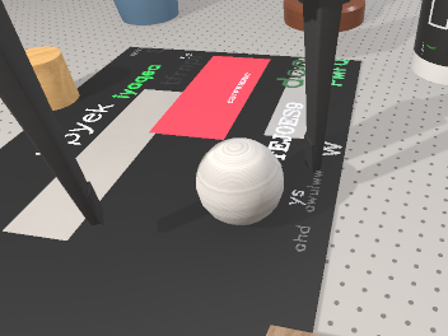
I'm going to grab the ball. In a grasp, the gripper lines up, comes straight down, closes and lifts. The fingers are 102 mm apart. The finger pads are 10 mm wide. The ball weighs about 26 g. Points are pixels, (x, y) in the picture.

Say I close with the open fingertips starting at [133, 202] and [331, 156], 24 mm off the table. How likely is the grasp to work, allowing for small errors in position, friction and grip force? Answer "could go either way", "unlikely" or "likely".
likely
